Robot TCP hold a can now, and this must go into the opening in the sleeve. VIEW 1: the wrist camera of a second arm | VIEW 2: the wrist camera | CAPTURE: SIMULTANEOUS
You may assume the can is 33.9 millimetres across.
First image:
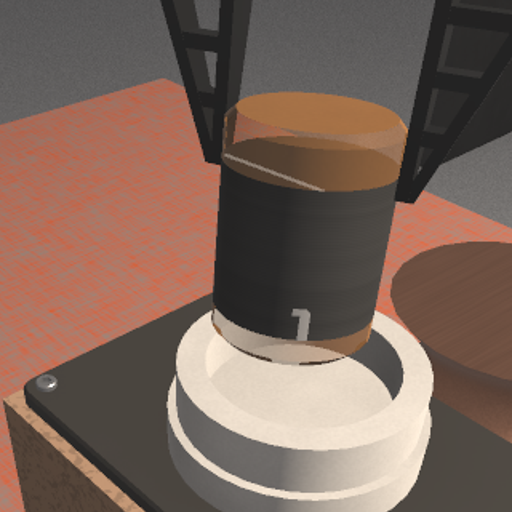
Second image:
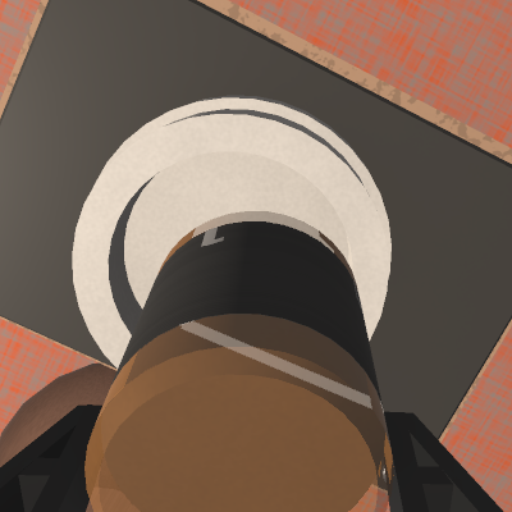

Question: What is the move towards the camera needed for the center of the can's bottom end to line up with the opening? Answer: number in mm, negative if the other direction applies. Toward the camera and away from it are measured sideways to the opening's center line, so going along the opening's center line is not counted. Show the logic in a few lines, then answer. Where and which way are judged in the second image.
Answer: The second image: leading end at (257,301), opening at (230,272)
The first image: leading end at (289,330), opening at (303,362)
Let g be the gap along the axis, d the offset away from the second image's camera, and s the offset to the right in the second image
s ≈ 5.5 mm
In the second image it looks 3.2 mm out along the axis: 0.31 g + 0.95 d - 0.07 s = 3.2
In the first image it looks 6.3 mm out along the axis: 0.8 g + 0.54 d + 0.27 s = 6.3
Solving: g = 4.5 mm, d = 2.3 mm
Final answer: 2.3
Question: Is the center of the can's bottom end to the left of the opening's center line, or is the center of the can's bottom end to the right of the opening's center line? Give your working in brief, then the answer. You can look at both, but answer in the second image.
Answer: Leading end at (257,301), opening at (230,272)
Gap along the axis ≈ 4.5 mm
Pushed straight in, it lands at (258,292)
Its miss has a component of 31.9 px to the right
Scale that way ≈ 5.77 px/mm
Offset = 31.9 / 5.77 = 5.5 mm
Final answer: Right
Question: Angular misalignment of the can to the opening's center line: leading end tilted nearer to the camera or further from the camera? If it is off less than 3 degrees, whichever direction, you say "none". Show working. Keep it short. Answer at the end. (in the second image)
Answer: If it were straight, the can would be seen about 20° from end-on
It's seen about 27° from end-on
Its rear end leans 27 - 20 = 7° further from the camera, so its leading end points nearer to the camera
Final answer: Nearer
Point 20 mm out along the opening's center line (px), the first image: (314,280)
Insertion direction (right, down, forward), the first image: [-0.02, 0.72, 0.69]
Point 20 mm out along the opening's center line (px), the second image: (217,314)
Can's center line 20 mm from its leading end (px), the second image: (251,367)
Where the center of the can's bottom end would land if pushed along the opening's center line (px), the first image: (287,347)
